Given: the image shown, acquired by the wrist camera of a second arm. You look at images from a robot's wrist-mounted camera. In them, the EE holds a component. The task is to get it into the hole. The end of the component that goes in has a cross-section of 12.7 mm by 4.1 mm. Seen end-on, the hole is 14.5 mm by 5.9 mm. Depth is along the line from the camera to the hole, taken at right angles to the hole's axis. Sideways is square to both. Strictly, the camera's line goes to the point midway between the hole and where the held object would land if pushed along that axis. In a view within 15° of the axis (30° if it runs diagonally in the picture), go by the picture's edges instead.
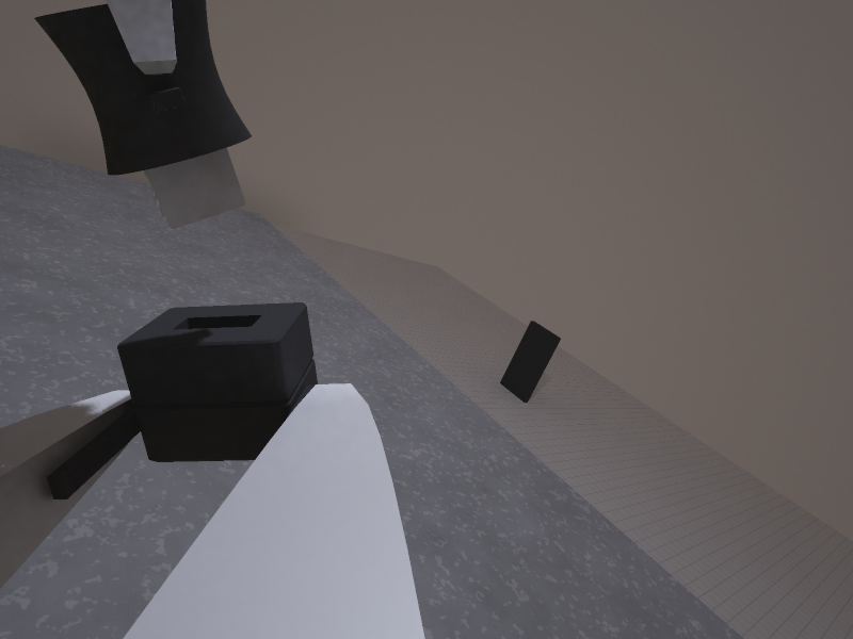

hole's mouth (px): (218, 322)
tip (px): (206, 214)
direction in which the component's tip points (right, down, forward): [0.16, 0.84, 0.51]
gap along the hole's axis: 19.8 mm
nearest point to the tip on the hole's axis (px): (196, 213)
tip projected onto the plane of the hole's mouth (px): (228, 324)
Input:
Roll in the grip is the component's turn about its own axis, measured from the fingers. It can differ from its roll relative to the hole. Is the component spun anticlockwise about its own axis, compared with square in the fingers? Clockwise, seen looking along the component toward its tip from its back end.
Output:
yes
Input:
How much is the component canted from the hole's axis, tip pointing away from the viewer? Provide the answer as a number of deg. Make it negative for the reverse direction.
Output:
7
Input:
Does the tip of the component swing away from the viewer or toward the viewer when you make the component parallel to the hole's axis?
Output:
toward
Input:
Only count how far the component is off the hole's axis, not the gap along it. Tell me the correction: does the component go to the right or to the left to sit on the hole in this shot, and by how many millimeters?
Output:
To the left, 1.7 millimeters
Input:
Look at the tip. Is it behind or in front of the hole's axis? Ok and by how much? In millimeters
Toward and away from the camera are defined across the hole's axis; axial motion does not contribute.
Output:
in front, 2.3 mm
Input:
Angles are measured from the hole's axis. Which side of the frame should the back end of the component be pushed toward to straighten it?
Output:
Right
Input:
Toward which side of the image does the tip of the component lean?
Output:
Right
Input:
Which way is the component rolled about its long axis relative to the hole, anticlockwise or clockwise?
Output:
anticlockwise
